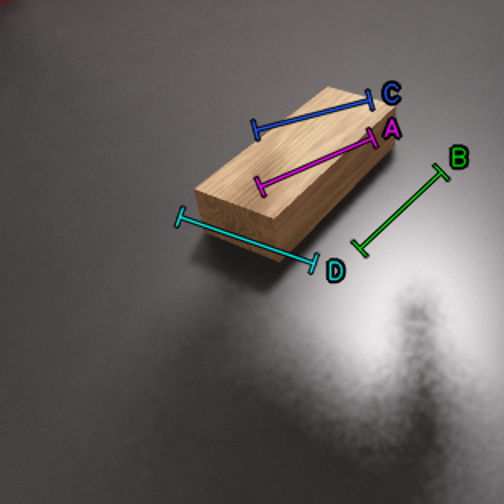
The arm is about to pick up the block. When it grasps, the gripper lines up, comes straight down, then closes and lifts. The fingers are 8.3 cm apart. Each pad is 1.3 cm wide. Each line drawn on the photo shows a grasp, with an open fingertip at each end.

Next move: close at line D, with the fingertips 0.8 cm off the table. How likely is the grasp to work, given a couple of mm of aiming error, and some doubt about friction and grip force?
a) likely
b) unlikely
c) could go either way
a
